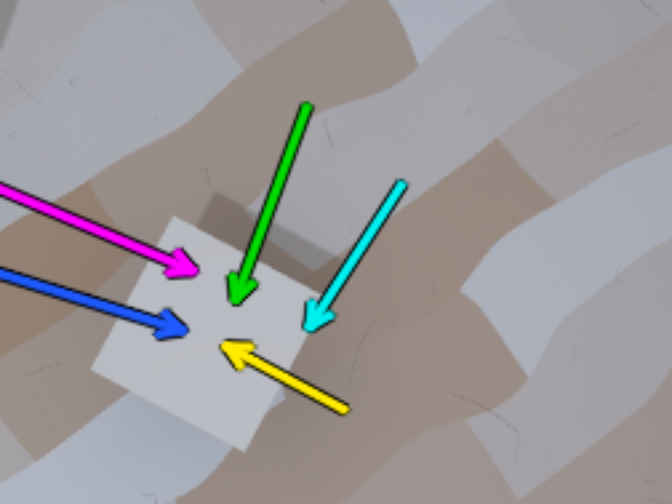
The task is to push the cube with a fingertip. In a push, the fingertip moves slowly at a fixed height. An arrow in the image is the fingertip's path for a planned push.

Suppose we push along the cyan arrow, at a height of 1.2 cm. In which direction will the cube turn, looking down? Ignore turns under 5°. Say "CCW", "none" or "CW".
CW
